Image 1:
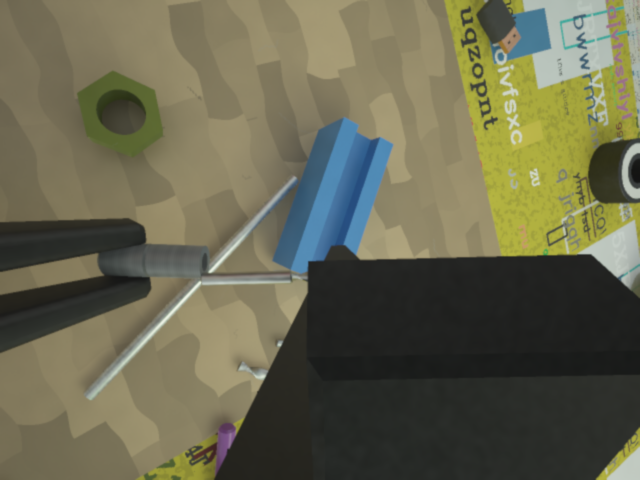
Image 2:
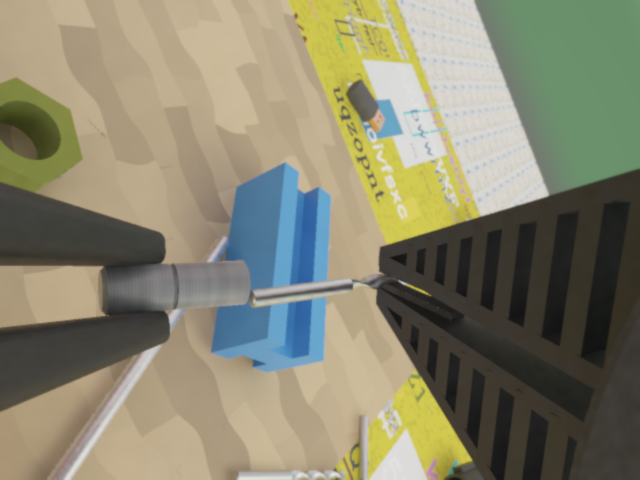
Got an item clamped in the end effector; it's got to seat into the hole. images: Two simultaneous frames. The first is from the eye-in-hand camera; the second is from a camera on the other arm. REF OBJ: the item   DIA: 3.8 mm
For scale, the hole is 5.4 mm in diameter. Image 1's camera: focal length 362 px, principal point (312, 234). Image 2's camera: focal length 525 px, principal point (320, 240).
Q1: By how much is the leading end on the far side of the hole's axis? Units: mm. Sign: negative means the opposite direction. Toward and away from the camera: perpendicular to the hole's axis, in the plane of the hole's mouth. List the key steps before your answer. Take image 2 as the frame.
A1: Image 2: leading end at (250, 299), hole at (242, 282)
Image 1: leading end at (202, 279), hole at (204, 262)
Let g be the gap along the axis, d the offset away from image 2's camera, and s the offset downward in image 2
s ≈ 3.8 mm
In image 2 it looks 1.5 mm out along the axis: 0.94 g - 0.34 d + 0.01 s = 1.5
In image 1 it looks -0.4 mm out along the axis: 0.96 g + 0.28 d + 0.1 s = -0.4
Solving: g = 0.2 mm, d = -3.6 mm
So: -3.6
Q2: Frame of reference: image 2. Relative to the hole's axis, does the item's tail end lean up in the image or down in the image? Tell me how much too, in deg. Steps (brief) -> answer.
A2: Leading end at (250, 299)
30 mm back along its center line: (365, 283)
If it were straight, that would be at (367, 290)
The difference has a component of 7.3 px up in the image
At about 4.15 px/mm, that's 7.3 / 4.15 = 1.8 mm
Its tail end leans asin(1.8 / 30) = 3° that way, so its leading end points down in the image
So: 3° up
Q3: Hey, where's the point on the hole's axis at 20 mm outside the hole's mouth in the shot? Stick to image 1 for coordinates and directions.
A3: (273, 264)
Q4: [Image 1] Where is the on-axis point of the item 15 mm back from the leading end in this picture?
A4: (255, 277)
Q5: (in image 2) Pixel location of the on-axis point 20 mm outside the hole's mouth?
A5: (321, 277)
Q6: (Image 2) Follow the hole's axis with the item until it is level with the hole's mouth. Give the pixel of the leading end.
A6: (249, 299)
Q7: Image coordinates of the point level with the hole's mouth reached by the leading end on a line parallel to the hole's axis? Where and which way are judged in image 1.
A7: (201, 279)
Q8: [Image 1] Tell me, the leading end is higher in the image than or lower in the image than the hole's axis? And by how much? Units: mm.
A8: 4.9 mm lower
